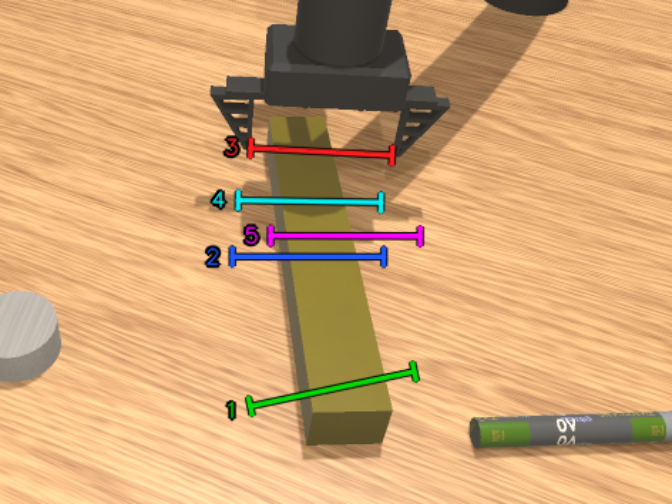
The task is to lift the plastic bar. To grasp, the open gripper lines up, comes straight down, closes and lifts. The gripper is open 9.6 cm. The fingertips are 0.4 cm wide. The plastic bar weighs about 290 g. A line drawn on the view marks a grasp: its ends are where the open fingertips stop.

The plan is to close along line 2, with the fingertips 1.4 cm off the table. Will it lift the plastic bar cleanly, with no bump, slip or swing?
Yes
